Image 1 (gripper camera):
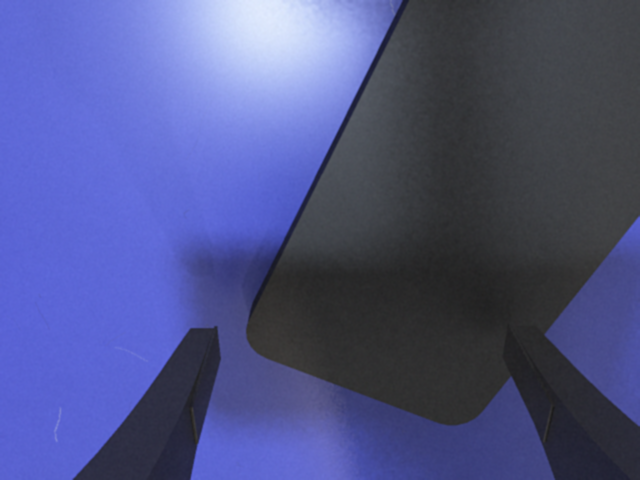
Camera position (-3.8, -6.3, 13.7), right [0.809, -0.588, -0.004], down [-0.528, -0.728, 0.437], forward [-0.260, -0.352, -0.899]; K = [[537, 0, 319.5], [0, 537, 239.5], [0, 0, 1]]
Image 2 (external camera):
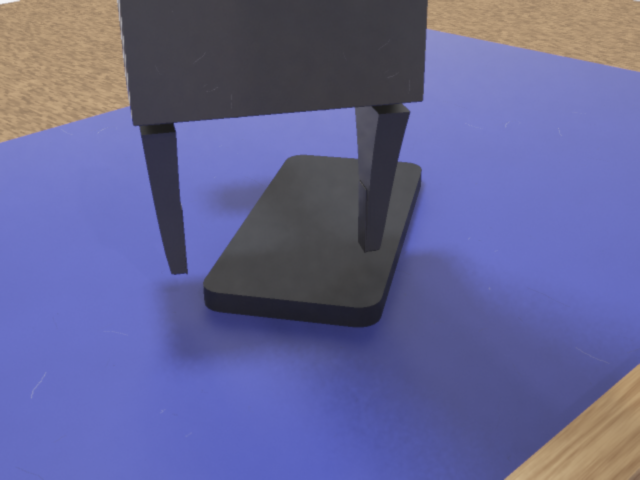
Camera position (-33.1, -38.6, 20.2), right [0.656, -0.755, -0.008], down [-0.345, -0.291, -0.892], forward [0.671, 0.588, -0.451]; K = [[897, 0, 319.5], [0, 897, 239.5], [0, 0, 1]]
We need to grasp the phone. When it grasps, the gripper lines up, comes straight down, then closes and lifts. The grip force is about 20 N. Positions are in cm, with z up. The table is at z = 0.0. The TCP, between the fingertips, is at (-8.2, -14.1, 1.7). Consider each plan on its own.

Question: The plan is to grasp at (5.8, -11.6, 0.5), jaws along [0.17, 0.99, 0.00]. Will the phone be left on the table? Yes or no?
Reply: Yes

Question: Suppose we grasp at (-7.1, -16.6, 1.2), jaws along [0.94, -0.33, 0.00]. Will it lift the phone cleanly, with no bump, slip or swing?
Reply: No.
